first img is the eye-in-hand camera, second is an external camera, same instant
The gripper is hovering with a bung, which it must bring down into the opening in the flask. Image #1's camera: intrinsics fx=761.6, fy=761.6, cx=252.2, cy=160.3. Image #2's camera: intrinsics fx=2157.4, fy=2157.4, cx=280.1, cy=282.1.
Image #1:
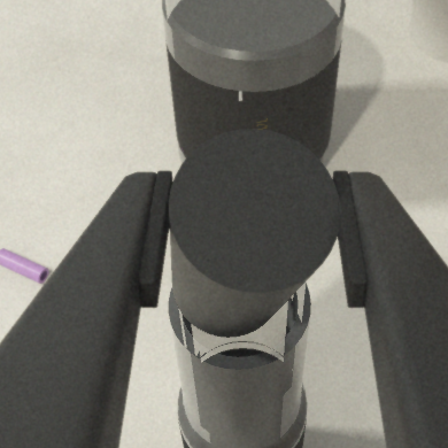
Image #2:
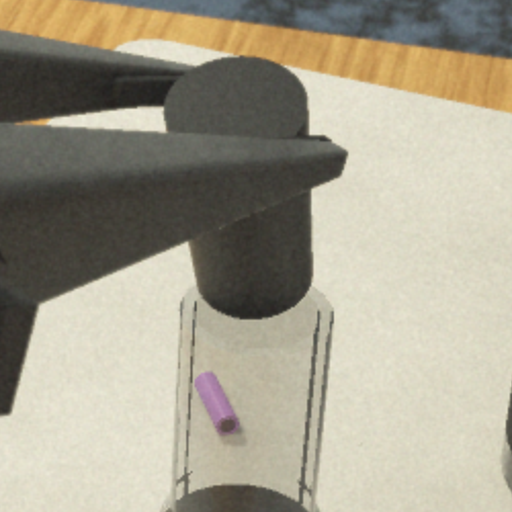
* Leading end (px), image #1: [228, 280]
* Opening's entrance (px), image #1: [239, 302]
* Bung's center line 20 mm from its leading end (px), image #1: [238, 253]
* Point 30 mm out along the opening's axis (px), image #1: [237, 216]
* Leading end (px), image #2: [254, 273]
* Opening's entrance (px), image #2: [257, 311]
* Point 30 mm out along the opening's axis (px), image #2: [267, 173]
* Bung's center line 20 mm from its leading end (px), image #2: [246, 202]
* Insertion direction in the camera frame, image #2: [-0.07, 0.83, 0.55]
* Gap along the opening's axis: 7 mm
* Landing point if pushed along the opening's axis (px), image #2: [252, 305]
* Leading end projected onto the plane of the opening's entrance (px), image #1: [228, 298]
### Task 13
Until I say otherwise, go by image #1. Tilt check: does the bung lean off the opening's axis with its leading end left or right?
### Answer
Left
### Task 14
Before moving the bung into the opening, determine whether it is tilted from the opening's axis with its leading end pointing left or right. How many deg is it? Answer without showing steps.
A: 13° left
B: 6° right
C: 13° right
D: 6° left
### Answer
D
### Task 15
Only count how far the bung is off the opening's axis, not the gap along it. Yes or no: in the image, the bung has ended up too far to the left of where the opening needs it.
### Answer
Yes
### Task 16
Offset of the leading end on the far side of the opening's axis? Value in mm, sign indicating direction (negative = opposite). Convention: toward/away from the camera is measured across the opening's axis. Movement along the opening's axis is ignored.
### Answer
+1
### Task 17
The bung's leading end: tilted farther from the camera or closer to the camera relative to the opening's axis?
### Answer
Farther
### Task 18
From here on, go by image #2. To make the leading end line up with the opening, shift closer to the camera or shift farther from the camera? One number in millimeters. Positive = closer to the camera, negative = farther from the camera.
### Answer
+2
